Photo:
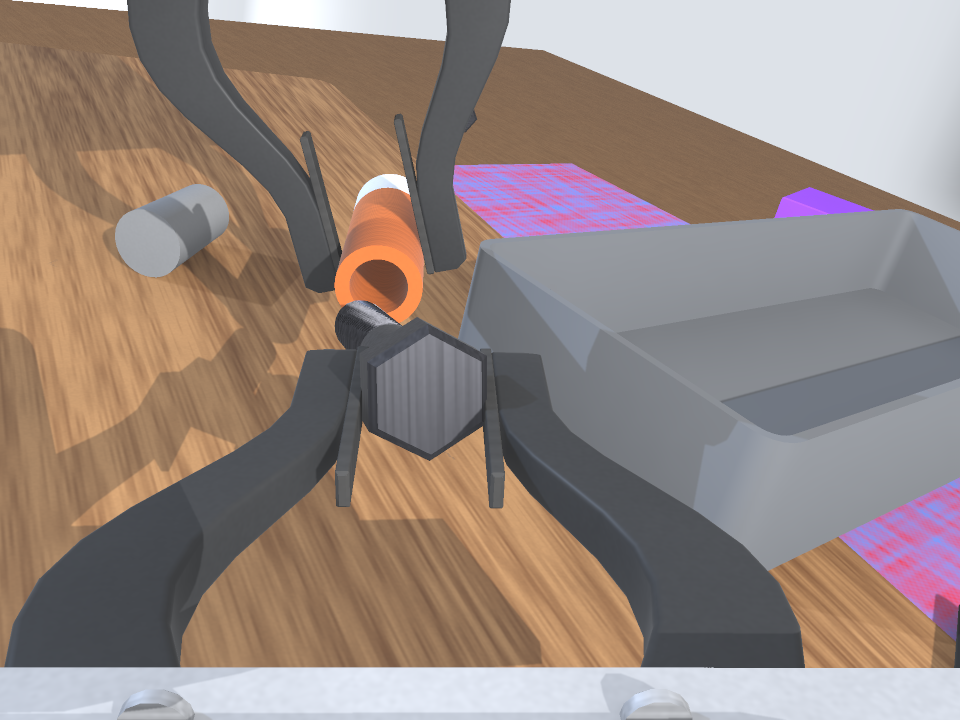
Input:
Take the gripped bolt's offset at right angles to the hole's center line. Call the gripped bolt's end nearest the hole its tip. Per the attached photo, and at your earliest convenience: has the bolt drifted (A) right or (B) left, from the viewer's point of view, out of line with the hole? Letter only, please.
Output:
B
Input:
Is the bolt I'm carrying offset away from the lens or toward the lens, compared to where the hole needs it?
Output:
It's offset away from the lens.
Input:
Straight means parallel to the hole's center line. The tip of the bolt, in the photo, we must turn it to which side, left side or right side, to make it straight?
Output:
right
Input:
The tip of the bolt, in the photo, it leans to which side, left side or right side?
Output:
left
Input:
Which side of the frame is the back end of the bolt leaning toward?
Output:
Right
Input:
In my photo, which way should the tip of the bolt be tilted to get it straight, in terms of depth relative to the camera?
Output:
Toward the camera
